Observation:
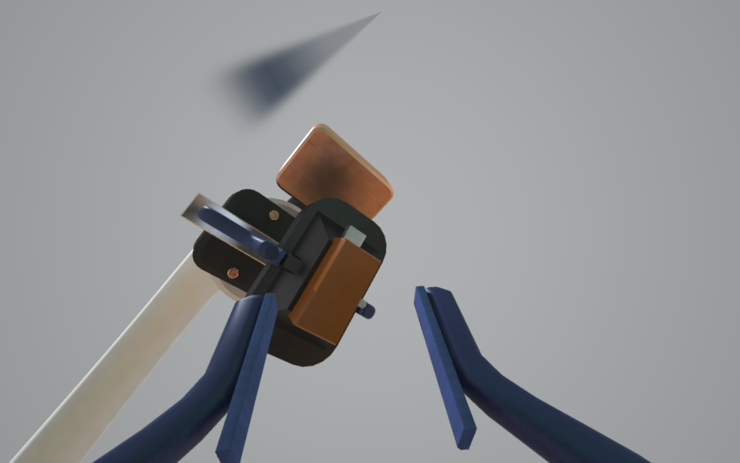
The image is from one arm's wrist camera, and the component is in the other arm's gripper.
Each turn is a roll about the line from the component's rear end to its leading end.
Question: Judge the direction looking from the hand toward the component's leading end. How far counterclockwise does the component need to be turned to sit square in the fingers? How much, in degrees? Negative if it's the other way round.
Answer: 1.6
